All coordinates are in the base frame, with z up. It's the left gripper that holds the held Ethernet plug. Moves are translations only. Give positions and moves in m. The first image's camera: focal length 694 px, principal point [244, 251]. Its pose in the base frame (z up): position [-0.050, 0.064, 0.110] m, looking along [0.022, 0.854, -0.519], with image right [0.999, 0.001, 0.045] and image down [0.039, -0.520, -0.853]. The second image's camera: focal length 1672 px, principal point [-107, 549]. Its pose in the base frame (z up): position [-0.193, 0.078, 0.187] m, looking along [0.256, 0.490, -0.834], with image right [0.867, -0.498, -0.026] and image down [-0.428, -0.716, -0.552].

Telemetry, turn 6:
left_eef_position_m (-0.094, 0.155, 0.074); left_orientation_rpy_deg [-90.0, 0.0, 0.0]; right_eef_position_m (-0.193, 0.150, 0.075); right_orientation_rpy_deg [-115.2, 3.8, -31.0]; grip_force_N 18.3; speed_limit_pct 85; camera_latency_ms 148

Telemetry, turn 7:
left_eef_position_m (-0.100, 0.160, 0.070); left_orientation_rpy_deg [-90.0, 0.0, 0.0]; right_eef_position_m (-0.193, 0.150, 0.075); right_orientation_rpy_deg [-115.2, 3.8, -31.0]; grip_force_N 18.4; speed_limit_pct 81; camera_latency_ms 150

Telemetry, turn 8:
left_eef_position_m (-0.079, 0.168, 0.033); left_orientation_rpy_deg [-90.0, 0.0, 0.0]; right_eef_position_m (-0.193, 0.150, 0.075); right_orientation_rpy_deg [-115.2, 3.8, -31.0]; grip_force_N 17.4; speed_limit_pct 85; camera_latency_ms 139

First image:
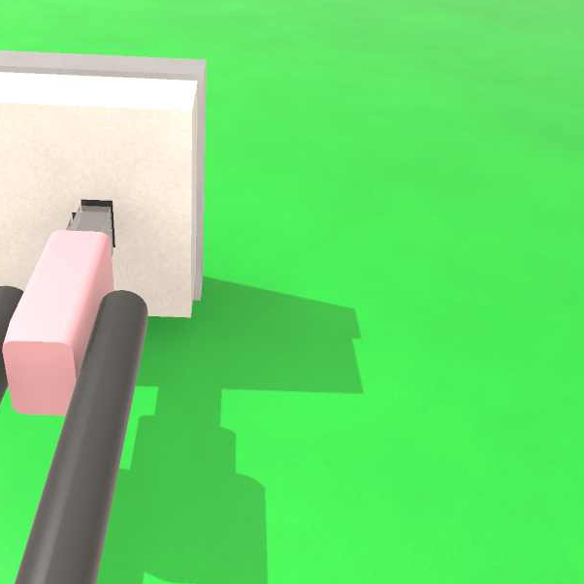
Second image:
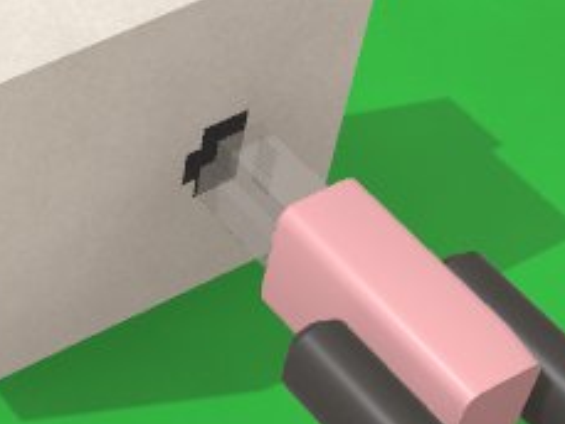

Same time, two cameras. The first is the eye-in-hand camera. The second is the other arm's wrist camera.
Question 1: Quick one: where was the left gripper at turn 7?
(-0.100, 0.160, 0.070)

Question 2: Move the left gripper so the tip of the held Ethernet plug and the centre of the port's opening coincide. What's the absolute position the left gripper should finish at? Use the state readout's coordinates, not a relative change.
(-0.079, 0.170, 0.033)

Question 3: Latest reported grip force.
17.4 N

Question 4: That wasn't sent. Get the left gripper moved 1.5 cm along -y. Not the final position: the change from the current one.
(0.000, -0.015, 0.000)
